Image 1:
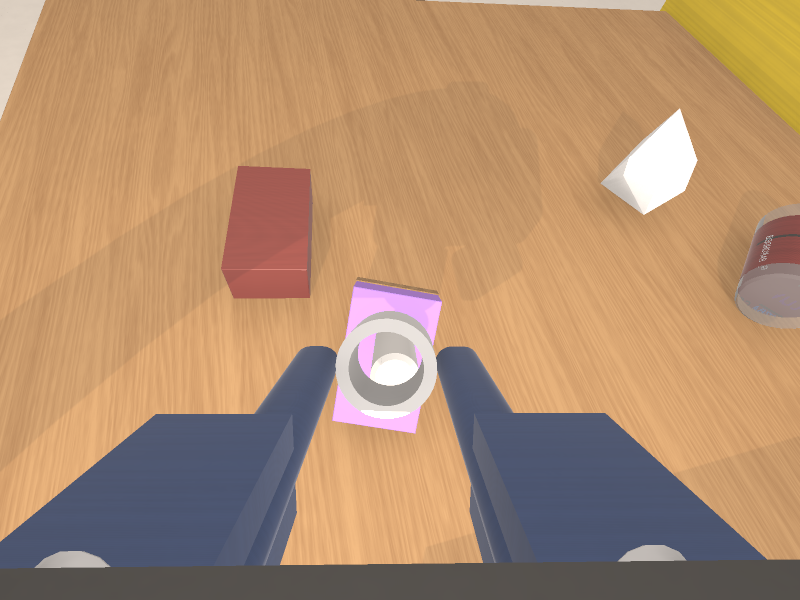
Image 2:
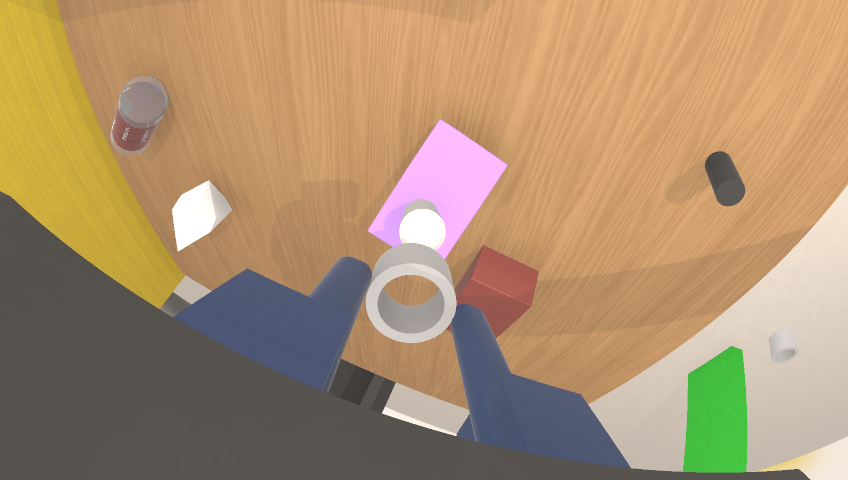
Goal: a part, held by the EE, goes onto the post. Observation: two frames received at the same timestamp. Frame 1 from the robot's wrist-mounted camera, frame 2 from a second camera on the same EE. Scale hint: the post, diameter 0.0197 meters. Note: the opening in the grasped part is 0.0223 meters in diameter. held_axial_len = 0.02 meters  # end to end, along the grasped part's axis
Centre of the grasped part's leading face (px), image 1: [389, 354]
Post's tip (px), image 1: [394, 378]
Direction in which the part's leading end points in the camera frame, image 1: [0.03, -0.08, 1.00]
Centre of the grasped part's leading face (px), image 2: [411, 280]
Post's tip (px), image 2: [422, 232]
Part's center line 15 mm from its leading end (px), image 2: [411, 298]
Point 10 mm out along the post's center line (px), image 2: [423, 237]
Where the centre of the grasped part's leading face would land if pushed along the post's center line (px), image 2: [411, 268]
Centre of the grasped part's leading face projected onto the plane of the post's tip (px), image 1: [390, 339]
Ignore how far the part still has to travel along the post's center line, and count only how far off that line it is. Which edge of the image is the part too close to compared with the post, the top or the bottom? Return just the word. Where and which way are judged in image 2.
bottom
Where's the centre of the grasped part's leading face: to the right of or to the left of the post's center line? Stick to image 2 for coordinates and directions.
Left
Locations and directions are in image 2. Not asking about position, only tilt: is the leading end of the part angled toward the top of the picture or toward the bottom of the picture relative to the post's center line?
Up
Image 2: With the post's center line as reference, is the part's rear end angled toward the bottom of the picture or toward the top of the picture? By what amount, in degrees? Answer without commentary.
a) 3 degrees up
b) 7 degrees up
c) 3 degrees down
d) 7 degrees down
d
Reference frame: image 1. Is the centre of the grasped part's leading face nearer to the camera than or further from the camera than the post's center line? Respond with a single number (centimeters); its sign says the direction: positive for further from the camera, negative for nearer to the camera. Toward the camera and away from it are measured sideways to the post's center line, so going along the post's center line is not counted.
-1.6
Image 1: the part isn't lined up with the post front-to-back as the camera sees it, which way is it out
forward, toward the camera
